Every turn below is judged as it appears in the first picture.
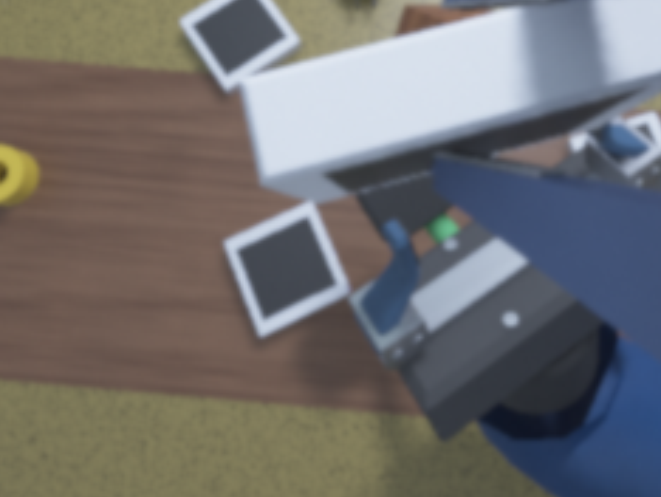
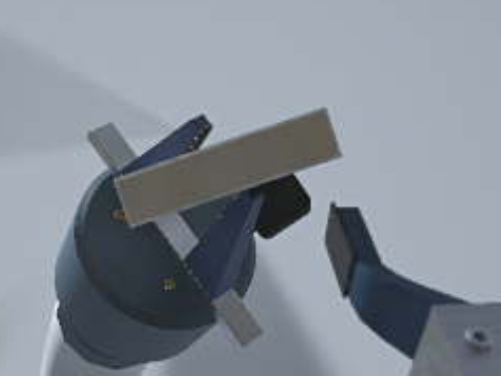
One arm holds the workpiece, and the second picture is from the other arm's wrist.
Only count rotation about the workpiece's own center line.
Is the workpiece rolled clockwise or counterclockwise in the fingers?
counterclockwise
